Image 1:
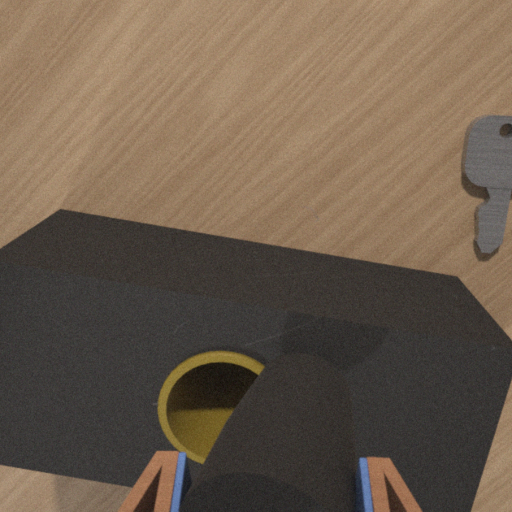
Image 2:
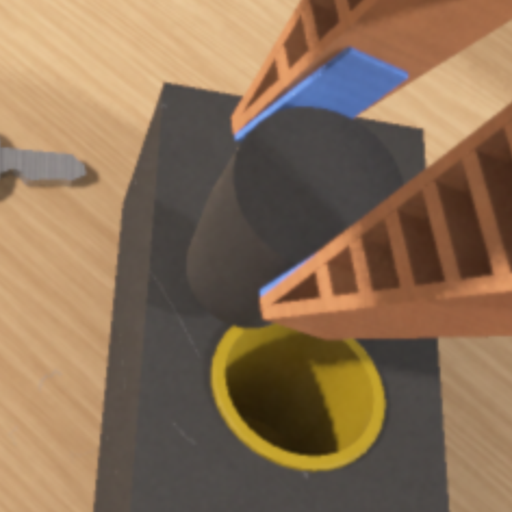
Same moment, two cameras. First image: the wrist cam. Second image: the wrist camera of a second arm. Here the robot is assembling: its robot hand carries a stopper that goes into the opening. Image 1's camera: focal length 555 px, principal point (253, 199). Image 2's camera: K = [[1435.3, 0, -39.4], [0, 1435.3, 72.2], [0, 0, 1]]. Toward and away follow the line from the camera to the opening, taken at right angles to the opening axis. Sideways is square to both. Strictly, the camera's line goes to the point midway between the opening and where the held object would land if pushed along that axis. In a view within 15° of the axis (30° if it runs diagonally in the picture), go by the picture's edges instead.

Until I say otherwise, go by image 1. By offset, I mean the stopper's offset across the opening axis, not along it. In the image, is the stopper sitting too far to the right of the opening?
Yes

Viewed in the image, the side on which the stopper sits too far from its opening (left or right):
Right

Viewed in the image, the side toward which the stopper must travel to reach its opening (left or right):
Left

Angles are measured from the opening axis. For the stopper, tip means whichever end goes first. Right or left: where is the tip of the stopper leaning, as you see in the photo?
right

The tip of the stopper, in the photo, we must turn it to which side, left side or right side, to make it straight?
left

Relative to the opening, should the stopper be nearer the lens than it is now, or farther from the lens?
Farther

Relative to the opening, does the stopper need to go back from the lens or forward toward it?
Back from the lens, 9 mm.
